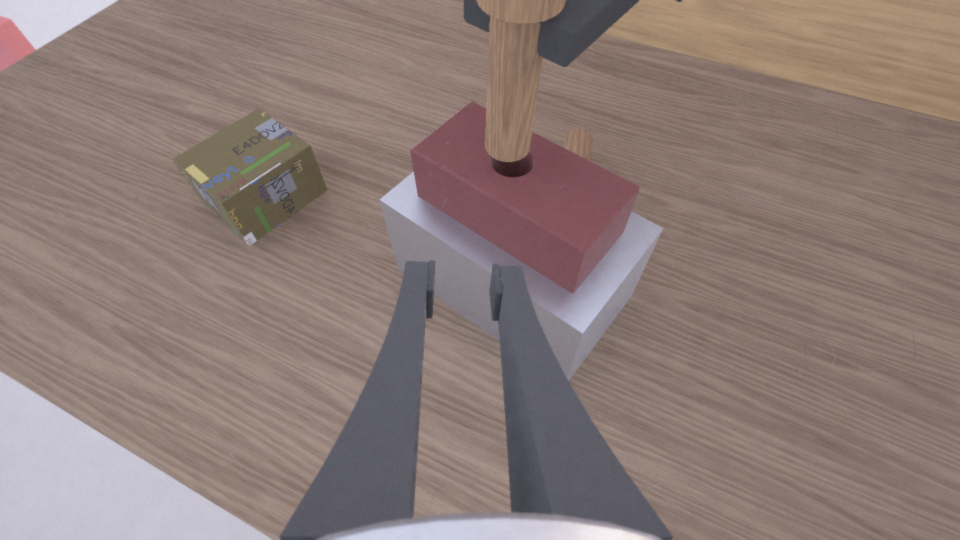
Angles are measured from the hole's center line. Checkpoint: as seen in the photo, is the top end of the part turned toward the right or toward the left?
right
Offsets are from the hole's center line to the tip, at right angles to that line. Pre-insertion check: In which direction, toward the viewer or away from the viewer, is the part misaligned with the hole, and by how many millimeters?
Toward the viewer, 2.5 mm
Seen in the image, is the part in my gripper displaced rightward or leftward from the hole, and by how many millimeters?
Leftward, 2.9 mm
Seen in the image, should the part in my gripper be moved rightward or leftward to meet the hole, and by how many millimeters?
Rightward, 2.9 mm
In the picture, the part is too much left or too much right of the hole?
Too much left
